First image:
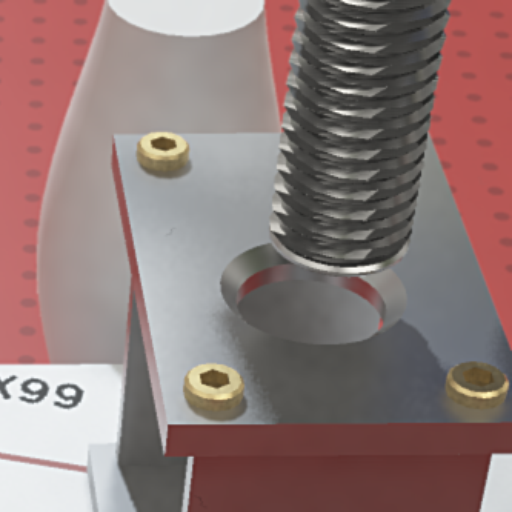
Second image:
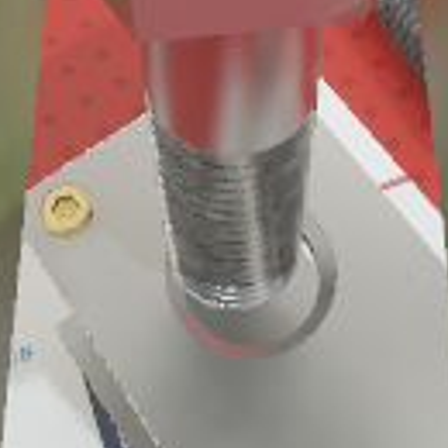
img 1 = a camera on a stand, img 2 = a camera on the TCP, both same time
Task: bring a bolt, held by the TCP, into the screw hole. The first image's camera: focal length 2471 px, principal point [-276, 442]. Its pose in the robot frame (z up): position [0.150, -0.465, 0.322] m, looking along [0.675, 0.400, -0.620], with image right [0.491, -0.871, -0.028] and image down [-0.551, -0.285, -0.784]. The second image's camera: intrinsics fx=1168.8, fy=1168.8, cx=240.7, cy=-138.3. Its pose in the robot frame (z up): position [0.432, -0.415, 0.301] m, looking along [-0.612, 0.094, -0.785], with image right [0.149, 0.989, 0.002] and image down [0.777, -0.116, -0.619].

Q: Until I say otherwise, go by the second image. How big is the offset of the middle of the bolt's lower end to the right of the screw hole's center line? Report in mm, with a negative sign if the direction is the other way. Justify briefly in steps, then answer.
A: Tip at [233, 245], screw hole at [251, 269]
Gap along the axis ≈ 7.8 mm
Pushed straight in, it lands at [233, 268]
Its miss has a component of 17.5 px to the left
Scale that way ≈ 8.2 px/mm
Offset = 17.5 / 8.2 = 2.1 mm
=> -2.1
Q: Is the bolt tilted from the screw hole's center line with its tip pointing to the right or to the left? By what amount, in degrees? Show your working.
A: Tip at [233, 245]
50 mm back along its center line: [231, 27]
If it were straight, that would be at [231, 27]
The difference has a component of 0.0 px to the left
At about 12.03 px/mm, that's 0.0 / 12.03 = 0.0 mm
Its top leans asin(0.0 / 50) = 0° that way
=> 0°
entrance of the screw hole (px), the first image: [313, 290]
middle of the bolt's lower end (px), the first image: [337, 240]
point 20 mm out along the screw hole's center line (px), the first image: [334, 140]
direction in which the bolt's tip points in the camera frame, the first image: [0.03, 0.78, 0.62]
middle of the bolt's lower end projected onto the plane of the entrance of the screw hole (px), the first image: [329, 297]
